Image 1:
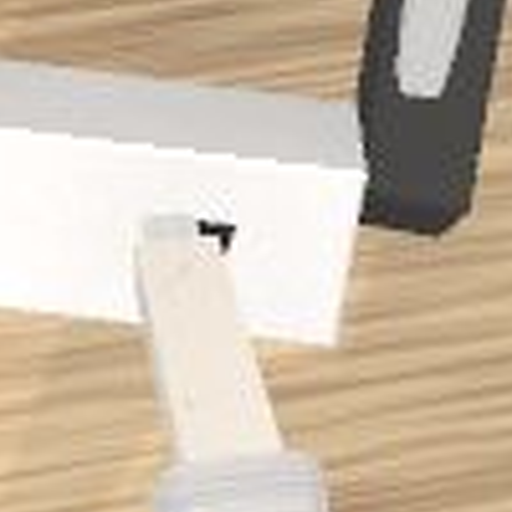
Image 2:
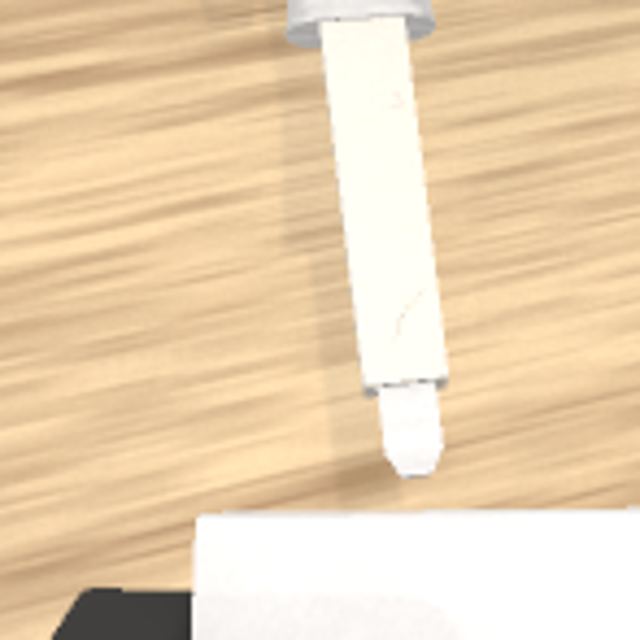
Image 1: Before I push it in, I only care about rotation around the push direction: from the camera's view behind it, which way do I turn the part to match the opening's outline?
Clockwise

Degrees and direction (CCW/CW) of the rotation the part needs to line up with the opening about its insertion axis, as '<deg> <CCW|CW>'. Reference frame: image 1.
10 CW

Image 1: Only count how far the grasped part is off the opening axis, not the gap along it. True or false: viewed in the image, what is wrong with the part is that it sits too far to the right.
False

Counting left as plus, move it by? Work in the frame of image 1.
-3.2 mm

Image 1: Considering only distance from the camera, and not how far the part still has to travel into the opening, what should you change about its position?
Move it farther from the camera

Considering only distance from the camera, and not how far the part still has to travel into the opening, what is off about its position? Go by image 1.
It is too close to the camera

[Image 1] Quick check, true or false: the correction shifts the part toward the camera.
False

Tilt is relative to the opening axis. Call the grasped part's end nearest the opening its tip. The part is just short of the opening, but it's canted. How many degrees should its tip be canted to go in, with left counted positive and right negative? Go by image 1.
-8°

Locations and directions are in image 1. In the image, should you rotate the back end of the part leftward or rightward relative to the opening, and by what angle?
Leftward, 8°

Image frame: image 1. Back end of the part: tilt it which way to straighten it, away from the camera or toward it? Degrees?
Toward the camera, 6°

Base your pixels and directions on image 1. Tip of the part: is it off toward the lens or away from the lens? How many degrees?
Toward the lens, 6°

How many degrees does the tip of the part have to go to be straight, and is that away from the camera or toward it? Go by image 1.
6°, away from the camera
